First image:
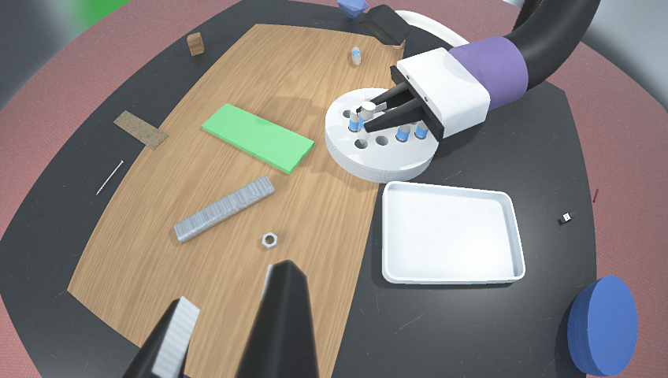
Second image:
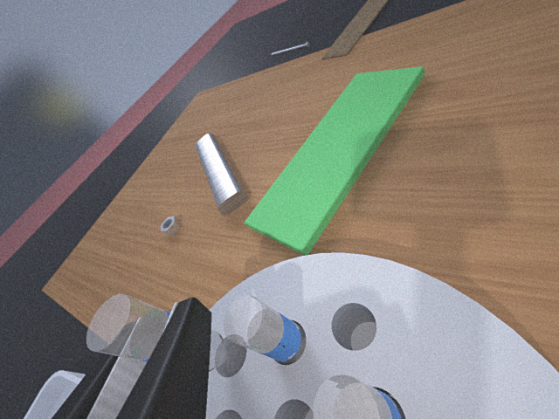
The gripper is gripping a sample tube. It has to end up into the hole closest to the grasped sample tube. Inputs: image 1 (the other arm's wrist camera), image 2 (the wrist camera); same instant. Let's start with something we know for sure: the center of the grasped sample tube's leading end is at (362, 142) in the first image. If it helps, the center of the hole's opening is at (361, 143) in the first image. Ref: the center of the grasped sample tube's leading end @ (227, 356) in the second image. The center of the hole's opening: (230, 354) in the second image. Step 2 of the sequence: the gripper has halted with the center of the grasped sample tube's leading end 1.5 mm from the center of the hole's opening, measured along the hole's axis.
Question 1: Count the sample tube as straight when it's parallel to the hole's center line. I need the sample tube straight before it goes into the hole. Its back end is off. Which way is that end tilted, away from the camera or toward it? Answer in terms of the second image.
Toward the camera.
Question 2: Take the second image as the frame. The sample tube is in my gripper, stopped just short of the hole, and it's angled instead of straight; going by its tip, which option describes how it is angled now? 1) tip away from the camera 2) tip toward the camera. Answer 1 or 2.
1
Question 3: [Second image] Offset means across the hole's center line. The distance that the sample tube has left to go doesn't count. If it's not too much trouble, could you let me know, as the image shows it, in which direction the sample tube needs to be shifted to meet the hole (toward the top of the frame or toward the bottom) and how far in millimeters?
Toward the top of the frame, 1 mm
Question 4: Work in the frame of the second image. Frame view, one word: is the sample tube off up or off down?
down
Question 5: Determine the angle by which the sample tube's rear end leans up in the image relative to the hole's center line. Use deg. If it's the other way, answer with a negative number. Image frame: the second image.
-1
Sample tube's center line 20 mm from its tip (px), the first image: (364, 128)
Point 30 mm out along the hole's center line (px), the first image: (364, 122)
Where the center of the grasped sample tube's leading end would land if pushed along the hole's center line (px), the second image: (229, 357)
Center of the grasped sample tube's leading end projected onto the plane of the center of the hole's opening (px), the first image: (362, 143)
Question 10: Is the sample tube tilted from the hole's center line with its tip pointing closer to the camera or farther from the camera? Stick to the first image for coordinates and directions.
Closer
